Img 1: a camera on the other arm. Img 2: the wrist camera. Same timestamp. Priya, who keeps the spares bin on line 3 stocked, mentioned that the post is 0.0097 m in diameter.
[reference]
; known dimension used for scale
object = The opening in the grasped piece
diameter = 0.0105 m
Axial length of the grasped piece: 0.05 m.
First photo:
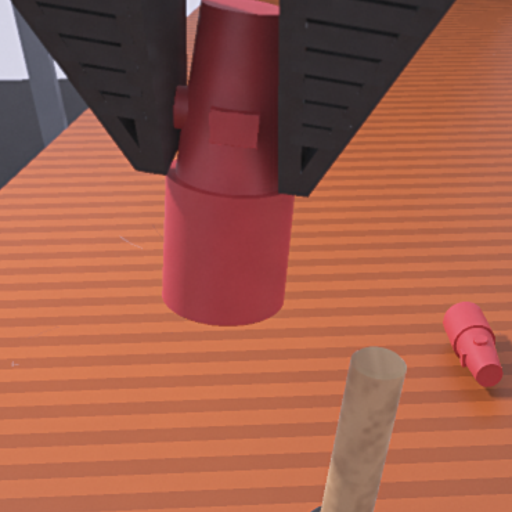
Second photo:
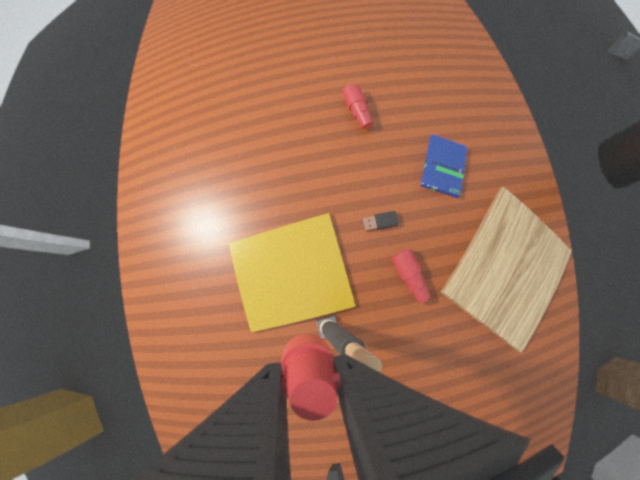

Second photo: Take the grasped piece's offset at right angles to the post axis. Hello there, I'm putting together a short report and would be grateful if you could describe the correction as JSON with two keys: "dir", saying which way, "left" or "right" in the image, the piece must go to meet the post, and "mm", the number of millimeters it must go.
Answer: {"dir": "right", "mm": 29.6}
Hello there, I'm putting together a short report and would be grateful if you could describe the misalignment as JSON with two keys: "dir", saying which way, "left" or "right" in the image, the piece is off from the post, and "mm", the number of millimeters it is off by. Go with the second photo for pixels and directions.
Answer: {"dir": "left", "mm": 29.6}
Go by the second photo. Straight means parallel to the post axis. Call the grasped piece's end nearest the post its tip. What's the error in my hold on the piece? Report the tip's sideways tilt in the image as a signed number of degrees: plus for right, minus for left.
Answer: 2°
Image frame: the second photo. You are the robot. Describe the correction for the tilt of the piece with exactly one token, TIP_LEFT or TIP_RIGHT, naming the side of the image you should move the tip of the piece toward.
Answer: TIP_LEFT
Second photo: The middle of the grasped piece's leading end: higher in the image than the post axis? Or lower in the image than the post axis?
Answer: higher
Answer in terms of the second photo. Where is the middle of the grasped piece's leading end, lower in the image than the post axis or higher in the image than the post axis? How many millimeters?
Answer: 6.6 mm higher
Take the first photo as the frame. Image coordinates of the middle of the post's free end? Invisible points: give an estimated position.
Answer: (379,359)
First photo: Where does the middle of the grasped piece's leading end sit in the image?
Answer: (224,297)
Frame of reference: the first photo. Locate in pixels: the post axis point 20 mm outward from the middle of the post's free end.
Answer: (402,254)
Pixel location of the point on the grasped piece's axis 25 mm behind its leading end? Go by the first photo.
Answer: (233,163)
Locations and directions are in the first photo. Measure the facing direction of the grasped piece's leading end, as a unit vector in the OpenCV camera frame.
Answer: [-0.17, 0.89, 0.43]
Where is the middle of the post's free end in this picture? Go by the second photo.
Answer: (372,366)
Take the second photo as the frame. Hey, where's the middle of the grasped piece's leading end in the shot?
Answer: (307,356)
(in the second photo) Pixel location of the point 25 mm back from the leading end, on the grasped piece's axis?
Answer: (309,373)
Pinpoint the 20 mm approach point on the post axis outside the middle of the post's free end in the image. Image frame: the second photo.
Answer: (387,379)
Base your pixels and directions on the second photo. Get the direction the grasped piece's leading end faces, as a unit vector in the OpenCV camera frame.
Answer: [-0.08, 0.17, 0.98]
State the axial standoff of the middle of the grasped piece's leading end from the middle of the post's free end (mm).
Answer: 1.0
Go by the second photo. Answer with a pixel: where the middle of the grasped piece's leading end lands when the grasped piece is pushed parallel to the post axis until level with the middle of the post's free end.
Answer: (307,356)
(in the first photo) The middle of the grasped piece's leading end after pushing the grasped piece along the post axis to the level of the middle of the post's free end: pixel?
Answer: (223,302)
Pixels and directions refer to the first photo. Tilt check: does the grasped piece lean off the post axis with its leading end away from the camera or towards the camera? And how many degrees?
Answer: 0 deg
